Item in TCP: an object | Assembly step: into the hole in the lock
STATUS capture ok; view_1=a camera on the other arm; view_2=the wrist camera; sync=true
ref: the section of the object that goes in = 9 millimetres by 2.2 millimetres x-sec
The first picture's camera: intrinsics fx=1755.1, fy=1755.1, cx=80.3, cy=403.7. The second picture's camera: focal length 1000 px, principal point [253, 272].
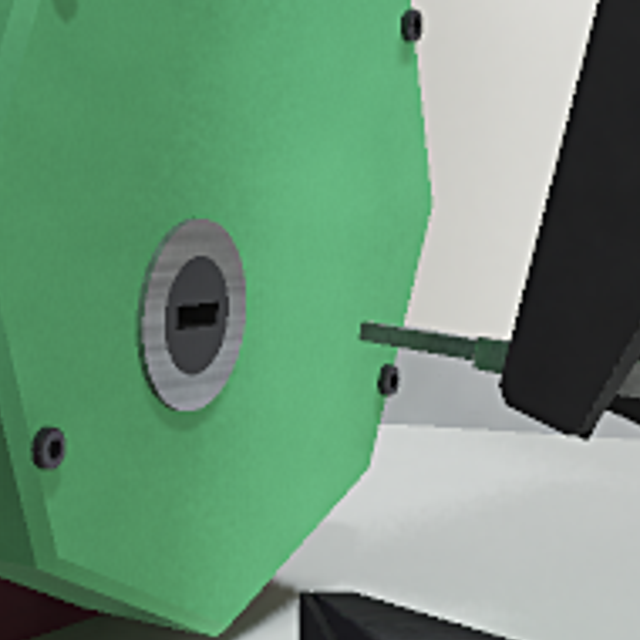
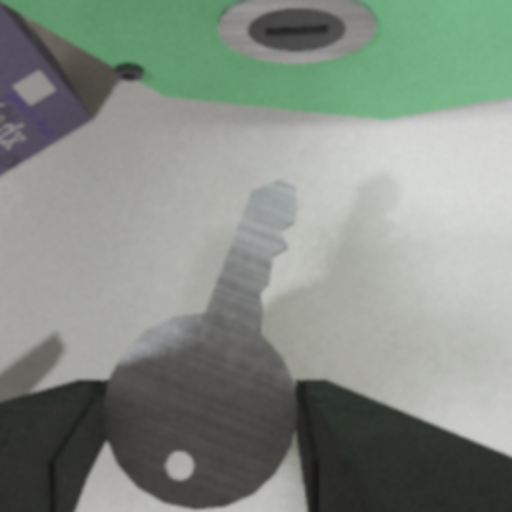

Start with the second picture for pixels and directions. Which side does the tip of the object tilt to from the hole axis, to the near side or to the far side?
Near side
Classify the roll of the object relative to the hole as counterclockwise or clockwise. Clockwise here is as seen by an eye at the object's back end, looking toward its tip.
Clockwise
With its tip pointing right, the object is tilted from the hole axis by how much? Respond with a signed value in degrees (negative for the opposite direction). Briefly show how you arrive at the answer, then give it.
Tip at [287, 184]
30 mm back along its center line: [214, 375]
If it were straight, that would be at [287, 388]
The difference has a component of 73.9 px left
At about 7.04 px/mm, that's 73.9 / 7.04 = 10.5 mm
Its back end leans asin(10.5 / 30) = 20° that way, so its tip points right
=> +20
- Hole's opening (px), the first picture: [197, 315]
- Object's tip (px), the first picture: [370, 331]
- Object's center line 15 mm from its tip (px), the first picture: [465, 347]
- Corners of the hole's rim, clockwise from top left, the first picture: [176, 306], [218, 301], [217, 325], [175, 330]
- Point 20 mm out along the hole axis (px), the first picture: [340, 331]
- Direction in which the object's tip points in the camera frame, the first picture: [-0.55, -0.15, 0.82]
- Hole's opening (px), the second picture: [296, 30]
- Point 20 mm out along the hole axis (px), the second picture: [297, 155]
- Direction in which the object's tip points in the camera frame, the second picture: [0.35, -0.92, 0.14]
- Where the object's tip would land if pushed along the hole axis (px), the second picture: [287, 29]
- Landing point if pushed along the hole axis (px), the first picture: [191, 312]
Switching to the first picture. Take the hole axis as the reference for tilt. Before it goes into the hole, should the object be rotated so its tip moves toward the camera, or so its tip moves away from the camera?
It should be rotated so its tip moves toward the camera.
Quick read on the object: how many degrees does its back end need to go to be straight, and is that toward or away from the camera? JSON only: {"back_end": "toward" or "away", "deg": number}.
{"back_end": "away", "deg": 20}
